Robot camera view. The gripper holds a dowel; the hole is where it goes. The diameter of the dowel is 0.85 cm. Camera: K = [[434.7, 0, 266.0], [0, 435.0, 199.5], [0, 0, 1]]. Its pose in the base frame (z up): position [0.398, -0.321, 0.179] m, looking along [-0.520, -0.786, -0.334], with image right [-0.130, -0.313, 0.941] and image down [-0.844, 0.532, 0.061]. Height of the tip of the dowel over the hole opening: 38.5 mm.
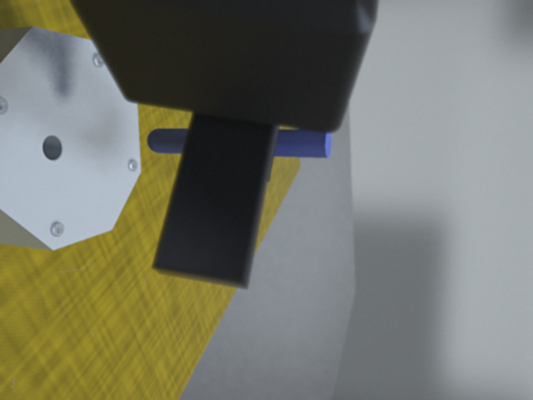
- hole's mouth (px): (53, 147)
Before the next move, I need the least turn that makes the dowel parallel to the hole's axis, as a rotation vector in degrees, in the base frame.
[0, 0, 0]
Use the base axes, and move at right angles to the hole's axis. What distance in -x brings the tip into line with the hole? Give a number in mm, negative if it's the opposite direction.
1.0
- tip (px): (149, 140)
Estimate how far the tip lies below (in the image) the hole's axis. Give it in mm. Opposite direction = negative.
-3.3
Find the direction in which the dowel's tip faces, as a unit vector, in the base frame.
[0.00, 0.00, -1.00]
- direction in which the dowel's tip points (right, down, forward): [-0.94, -0.06, 0.33]
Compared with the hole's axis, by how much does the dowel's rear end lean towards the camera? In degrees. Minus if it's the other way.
0
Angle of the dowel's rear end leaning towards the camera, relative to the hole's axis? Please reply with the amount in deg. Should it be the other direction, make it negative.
0
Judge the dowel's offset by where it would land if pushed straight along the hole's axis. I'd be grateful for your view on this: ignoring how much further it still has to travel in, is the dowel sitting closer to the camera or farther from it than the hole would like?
farther
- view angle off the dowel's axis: 55 degrees
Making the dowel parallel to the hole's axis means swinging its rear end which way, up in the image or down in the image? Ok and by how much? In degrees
0 degrees
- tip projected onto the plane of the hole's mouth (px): (62, 139)
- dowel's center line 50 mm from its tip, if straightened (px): (287, 143)
